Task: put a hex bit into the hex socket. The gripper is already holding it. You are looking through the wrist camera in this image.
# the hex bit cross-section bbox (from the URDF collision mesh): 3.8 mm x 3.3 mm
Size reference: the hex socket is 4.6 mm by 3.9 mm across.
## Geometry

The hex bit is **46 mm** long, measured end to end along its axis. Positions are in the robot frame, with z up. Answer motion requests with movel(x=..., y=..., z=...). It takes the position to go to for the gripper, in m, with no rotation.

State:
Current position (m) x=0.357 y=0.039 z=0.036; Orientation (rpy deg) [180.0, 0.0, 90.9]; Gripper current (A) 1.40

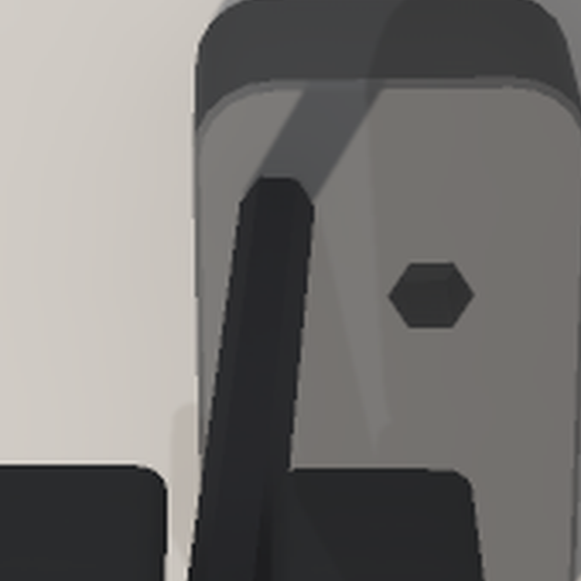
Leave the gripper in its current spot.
movel(x=0.357, y=0.039, z=0.036)
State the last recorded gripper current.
1.40 A
